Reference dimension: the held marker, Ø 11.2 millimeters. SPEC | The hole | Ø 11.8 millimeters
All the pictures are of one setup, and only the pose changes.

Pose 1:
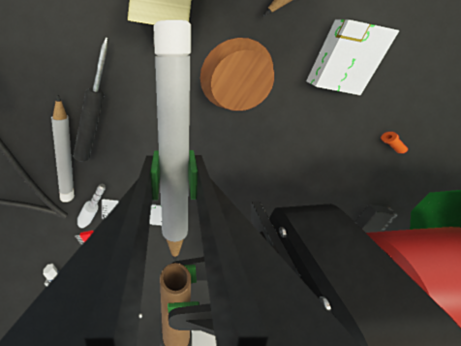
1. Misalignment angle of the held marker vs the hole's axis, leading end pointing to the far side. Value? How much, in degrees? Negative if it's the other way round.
0
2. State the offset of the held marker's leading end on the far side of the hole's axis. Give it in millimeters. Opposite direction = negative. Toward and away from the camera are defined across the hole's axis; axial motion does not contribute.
0
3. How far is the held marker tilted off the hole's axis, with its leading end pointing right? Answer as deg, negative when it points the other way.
0

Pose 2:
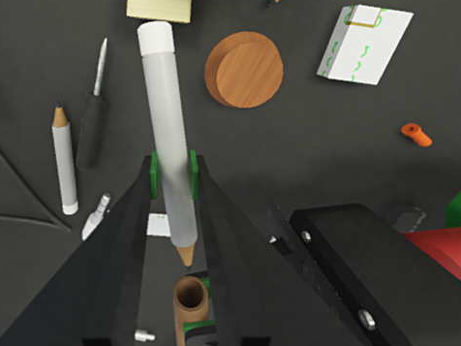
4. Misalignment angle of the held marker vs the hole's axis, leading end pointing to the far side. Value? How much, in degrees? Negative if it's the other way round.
-4
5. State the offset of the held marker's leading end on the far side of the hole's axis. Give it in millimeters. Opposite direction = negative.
+4
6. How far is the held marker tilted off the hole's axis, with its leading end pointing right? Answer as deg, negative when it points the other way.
+4

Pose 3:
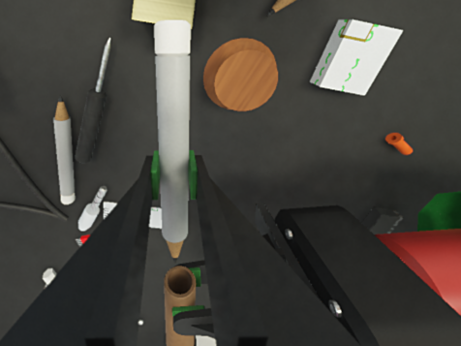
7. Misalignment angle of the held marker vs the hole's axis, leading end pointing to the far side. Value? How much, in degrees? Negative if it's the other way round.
0
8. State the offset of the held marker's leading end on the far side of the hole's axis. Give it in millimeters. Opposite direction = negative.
+1
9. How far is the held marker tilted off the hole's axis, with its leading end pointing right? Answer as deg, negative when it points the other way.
0

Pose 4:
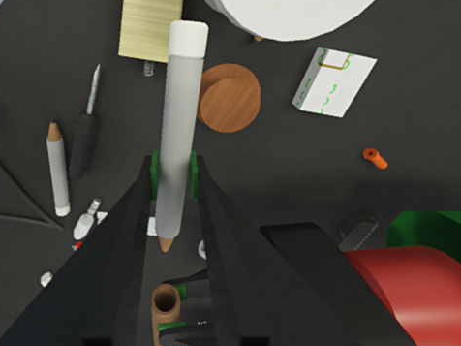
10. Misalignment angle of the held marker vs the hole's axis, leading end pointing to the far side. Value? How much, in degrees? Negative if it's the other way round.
+2
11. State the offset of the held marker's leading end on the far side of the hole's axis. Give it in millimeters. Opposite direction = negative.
+1
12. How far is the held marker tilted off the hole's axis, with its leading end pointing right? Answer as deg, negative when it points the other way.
-6

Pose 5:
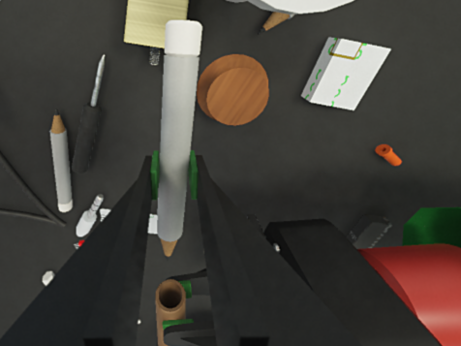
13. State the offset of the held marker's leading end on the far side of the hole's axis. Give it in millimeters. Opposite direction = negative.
+1
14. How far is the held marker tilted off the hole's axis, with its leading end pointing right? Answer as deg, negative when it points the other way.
-4

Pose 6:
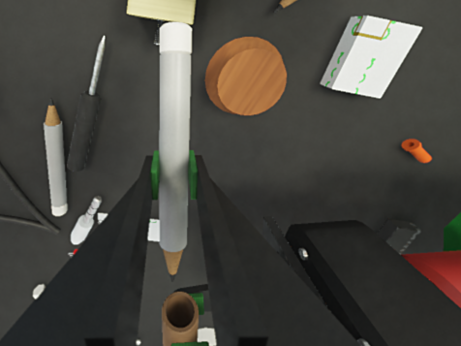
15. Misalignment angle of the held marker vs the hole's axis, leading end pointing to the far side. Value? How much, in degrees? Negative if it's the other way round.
-9
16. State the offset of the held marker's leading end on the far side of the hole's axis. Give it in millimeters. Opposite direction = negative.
+5
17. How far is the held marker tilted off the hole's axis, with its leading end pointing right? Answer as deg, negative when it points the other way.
-1

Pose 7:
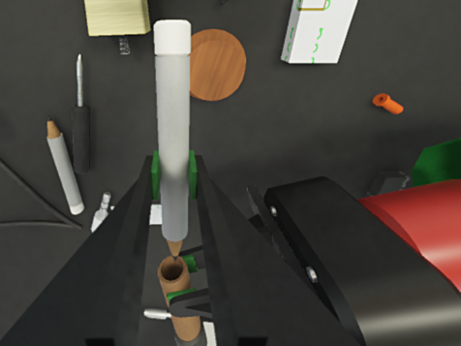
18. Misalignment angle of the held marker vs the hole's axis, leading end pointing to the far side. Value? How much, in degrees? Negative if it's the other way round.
+3
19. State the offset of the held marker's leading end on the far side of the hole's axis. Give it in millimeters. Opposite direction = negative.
-6
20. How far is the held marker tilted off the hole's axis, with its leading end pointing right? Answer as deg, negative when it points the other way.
-10

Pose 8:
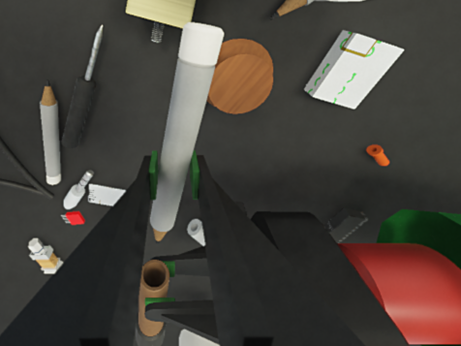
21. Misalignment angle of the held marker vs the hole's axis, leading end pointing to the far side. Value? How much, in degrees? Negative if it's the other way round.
+4
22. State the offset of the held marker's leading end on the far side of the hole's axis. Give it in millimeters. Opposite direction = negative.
+6
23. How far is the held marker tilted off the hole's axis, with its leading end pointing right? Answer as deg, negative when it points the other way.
-5
